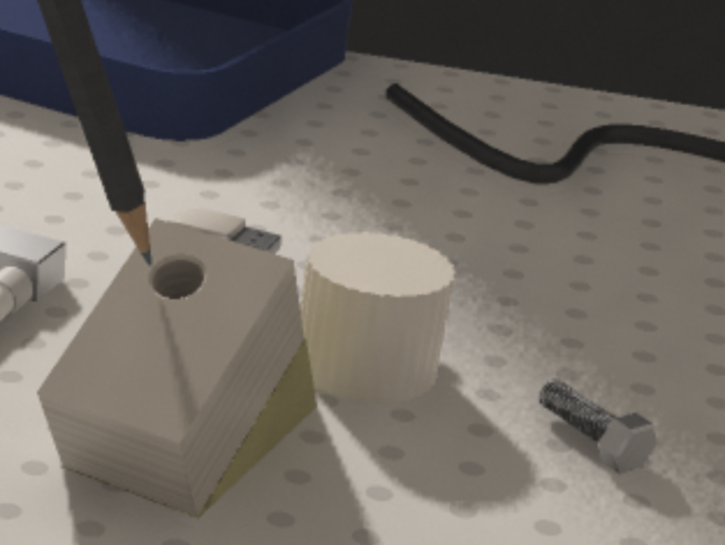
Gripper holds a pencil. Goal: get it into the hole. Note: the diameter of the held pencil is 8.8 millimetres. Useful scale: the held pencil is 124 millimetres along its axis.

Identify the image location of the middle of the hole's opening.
(177, 276)
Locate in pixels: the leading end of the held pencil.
(150, 264)
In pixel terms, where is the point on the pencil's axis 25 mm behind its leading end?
(119, 175)
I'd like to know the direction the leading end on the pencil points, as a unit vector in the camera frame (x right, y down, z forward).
[0.27, 0.69, 0.67]
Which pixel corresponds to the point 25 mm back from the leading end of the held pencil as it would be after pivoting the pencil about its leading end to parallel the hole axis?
(131, 187)
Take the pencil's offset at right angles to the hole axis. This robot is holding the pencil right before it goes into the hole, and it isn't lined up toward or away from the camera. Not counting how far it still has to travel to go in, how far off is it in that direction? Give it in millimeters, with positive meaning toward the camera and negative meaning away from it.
-3.5 mm
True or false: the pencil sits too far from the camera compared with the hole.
True
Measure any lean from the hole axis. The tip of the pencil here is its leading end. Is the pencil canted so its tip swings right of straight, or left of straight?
Right
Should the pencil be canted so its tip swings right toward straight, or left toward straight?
Left
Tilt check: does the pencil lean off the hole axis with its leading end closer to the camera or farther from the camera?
closer
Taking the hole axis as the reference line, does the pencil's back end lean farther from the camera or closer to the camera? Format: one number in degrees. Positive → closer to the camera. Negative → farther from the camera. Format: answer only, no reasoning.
-12
